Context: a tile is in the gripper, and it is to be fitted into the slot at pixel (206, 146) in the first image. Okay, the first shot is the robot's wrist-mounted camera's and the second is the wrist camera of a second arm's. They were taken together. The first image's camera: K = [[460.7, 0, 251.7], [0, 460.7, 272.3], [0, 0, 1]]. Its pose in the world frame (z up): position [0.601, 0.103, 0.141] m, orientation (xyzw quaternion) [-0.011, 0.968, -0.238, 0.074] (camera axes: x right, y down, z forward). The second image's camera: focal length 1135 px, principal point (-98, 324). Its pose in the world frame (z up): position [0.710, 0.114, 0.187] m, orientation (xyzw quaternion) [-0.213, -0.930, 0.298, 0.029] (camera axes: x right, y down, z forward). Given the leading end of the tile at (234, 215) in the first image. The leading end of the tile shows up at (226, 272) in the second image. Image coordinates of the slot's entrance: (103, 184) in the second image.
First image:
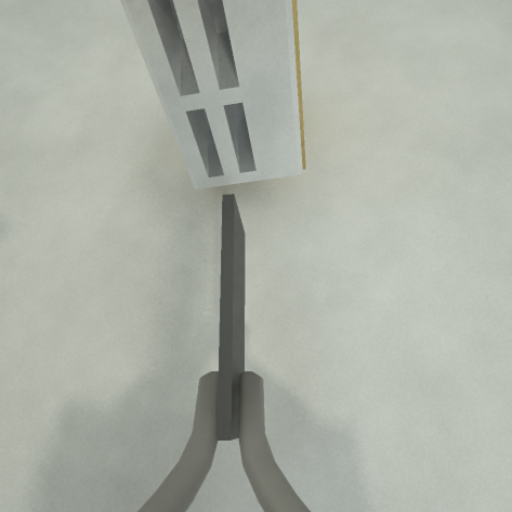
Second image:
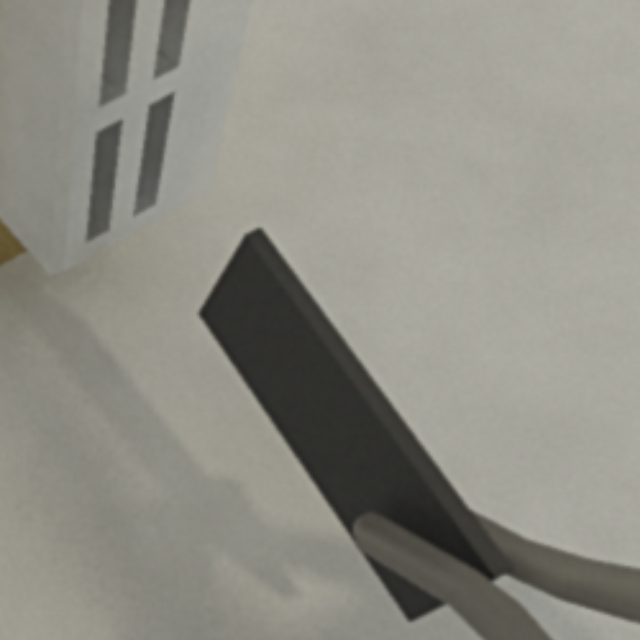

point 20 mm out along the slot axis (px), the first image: (207, 199)
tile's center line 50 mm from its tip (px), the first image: (232, 398)
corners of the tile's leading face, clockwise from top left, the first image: (222, 194), (234, 193), (245, 233), (235, 233)
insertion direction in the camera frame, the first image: [-0.06, -0.88, 0.47]
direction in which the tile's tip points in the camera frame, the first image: [0.00, -0.95, 0.31]
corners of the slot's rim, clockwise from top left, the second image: (96, 132), (123, 118), (109, 230), (85, 243)
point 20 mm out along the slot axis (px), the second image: (178, 260)
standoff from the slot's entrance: 24.4 mm
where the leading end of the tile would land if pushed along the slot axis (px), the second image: (133, 180)
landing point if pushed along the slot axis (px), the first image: (231, 150)

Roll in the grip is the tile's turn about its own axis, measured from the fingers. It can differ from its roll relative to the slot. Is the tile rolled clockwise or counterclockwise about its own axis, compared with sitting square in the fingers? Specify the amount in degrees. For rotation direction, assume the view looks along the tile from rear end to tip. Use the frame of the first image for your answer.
counterclockwise, 5°

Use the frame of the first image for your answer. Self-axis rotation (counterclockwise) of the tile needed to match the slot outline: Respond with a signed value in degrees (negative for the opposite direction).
2

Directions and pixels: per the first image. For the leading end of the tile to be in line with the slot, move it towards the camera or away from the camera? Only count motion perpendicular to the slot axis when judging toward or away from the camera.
towards

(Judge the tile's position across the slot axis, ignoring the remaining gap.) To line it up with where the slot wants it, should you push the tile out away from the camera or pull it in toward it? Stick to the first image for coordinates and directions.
Pull in

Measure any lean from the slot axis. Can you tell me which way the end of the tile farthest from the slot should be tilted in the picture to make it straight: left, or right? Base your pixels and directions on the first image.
Right

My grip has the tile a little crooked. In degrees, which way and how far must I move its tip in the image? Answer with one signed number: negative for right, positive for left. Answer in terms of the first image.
3°

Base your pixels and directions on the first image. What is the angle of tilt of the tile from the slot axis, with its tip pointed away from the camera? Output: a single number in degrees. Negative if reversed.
-10

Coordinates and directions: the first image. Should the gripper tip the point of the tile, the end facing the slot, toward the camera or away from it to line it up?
Away from it
